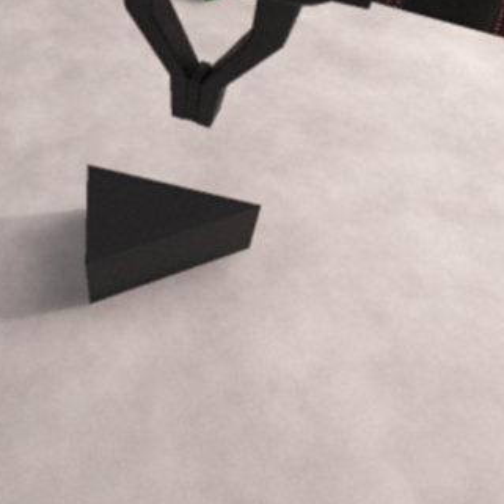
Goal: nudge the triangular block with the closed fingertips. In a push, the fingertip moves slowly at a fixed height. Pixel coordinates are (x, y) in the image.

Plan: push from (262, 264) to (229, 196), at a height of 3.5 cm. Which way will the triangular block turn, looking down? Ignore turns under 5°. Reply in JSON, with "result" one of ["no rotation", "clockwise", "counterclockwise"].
{"result": "counterclockwise"}
